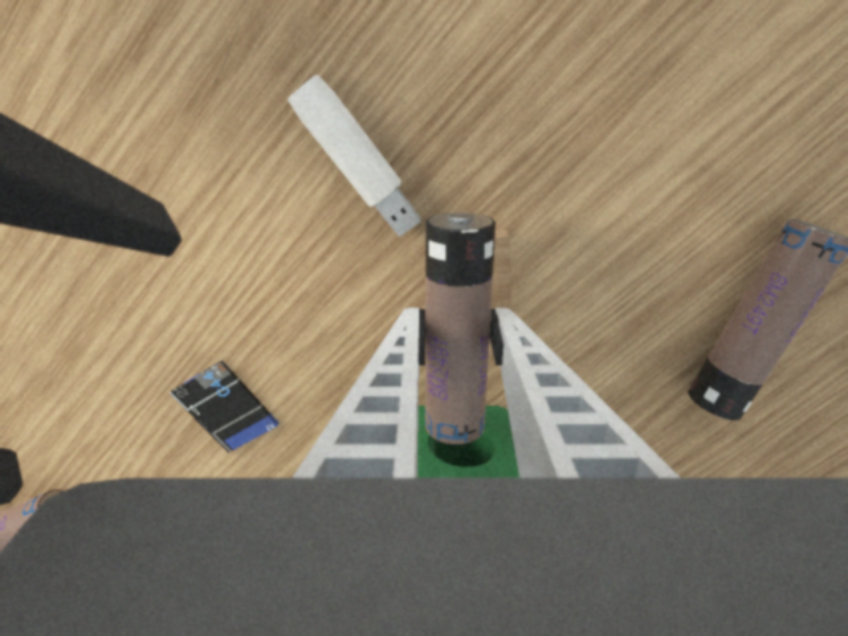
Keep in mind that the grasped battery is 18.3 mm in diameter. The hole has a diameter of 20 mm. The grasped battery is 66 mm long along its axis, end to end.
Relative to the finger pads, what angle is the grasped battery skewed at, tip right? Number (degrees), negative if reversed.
0
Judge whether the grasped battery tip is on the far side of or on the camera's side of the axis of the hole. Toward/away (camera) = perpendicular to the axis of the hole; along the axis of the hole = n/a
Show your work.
Tip at x=454, y=426, hole at x=464, y=442
Gap along the axis ≈ 7.6 mm
Pushed straight in, it lands at x=454, y=445
Its miss has a component of 4.1 px towards the camera
Scale that way ≈ 2.02 px/mm
Offset = 4.1 / 2.02 = 2.0 mm
So: Camera's side
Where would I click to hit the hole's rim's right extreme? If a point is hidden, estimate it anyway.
x=495, y=443
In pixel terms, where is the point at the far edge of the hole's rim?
x=464, y=423
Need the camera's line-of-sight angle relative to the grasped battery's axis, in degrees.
53
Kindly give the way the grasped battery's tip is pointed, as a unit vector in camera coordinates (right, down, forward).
[0.00, 0.90, 0.43]
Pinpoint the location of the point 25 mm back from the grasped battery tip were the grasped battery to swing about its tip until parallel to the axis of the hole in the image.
x=456, y=355
